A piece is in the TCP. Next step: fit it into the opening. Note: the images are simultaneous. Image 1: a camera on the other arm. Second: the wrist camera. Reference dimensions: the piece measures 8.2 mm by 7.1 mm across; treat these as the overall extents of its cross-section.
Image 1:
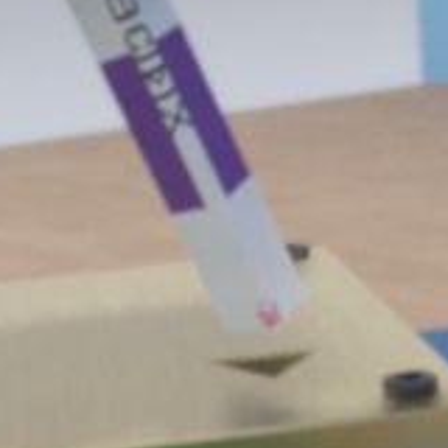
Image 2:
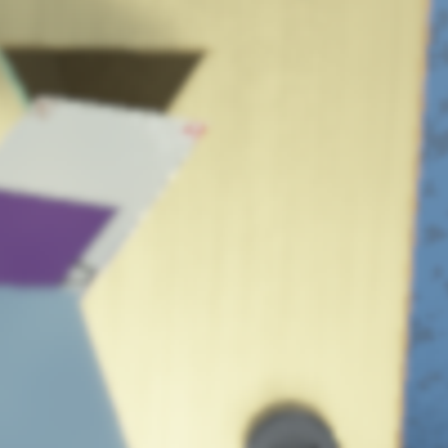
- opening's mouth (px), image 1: (265, 362)
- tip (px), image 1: (270, 318)
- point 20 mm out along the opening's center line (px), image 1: (246, 144)
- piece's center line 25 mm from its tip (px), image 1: (150, 65)
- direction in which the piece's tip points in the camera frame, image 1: [0.43, 0.85, 0.30]
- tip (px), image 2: (122, 158)
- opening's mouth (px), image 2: (100, 109)
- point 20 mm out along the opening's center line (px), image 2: (142, 265)
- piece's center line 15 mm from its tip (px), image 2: (32, 270)
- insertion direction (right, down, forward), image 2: [0.01, -0.19, 0.98]
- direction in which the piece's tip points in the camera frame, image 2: [0.35, -0.18, 0.92]
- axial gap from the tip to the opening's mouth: 4 mm
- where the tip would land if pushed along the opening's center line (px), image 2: (113, 128)
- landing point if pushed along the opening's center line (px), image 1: (274, 363)

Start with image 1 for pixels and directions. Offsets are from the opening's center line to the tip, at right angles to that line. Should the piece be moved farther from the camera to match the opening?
Yes

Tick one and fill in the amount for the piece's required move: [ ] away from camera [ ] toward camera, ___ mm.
Away from camera, 1 mm

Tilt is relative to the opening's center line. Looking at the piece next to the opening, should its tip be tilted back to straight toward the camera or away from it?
Its tip should be tilted back toward the camera.

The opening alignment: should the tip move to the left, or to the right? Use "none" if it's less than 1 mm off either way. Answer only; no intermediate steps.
none

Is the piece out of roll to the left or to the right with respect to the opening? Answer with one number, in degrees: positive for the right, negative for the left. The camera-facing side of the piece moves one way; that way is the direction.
0

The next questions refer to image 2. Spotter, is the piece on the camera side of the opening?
No

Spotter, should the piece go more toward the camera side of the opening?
Yes
